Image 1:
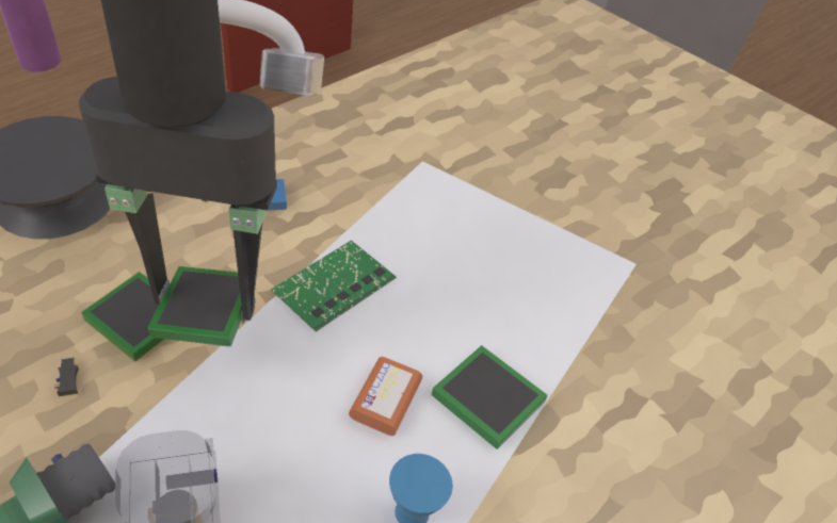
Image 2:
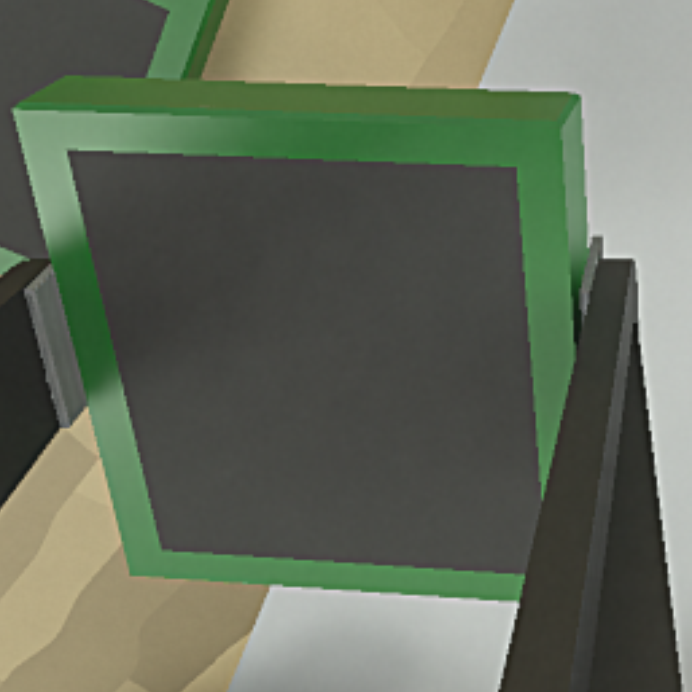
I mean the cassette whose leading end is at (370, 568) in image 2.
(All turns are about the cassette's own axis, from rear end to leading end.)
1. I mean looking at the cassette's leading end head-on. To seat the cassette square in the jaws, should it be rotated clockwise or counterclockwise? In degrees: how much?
6° clockwise

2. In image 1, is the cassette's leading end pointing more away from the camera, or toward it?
Toward
